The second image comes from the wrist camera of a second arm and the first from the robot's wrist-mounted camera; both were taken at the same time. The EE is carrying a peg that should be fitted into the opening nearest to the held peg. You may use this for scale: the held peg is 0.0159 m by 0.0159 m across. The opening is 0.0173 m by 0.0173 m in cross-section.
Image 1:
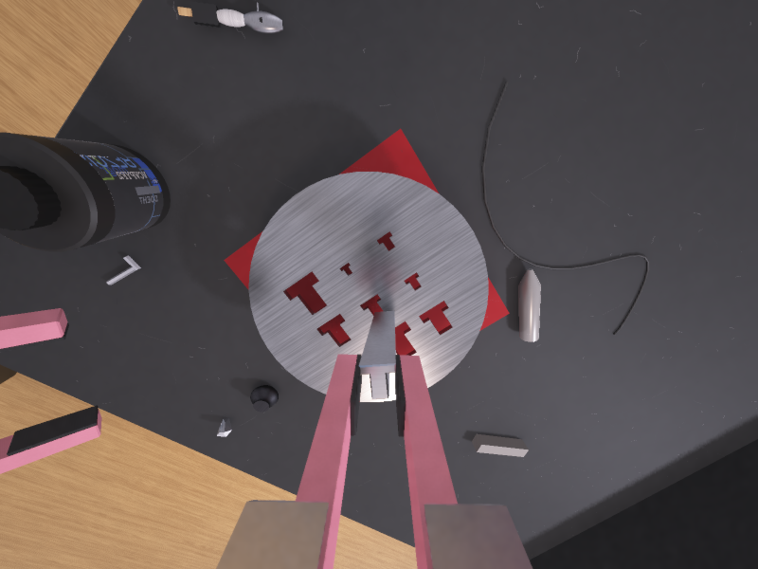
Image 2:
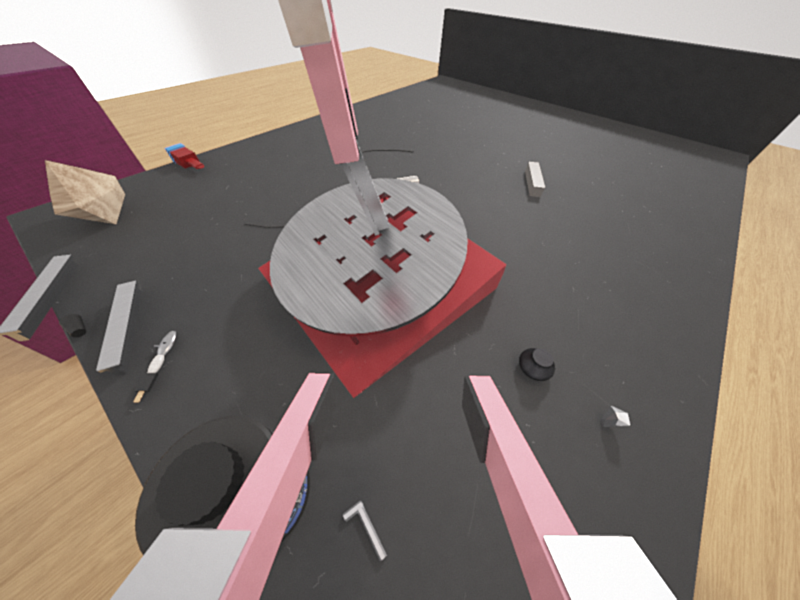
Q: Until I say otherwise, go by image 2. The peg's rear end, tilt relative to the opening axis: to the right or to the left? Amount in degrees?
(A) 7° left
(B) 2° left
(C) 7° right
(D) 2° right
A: A
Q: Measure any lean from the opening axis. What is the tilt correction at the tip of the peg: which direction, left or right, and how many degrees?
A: Left, 7°
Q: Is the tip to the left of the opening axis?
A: no
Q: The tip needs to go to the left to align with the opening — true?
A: yes
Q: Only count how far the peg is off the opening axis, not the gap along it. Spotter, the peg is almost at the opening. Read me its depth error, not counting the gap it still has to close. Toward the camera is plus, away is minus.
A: -8 mm
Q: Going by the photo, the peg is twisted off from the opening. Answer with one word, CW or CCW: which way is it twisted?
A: CW
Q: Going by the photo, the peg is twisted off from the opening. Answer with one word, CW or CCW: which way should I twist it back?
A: CCW
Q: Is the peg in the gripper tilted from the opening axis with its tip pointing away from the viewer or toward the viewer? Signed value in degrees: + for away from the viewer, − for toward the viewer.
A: 2
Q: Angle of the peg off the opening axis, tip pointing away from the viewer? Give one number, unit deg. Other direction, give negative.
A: 2
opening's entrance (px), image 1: [374, 308]
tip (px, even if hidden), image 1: [385, 320]
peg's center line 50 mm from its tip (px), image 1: [383, 342]
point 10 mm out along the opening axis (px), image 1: [374, 312]
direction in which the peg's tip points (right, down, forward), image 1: [0.05, -0.13, 0.99]
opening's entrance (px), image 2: [373, 237]
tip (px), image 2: [381, 227]
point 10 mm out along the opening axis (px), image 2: [370, 230]
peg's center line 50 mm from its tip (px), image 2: [364, 187]
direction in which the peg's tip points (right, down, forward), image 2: [0.23, 0.44, 0.87]
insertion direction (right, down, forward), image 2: [0.13, 0.51, 0.85]
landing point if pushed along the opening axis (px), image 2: [382, 229]
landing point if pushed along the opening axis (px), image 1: [385, 319]
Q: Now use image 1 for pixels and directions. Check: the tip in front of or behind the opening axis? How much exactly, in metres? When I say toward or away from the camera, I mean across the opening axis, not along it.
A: behind, 0.010 m
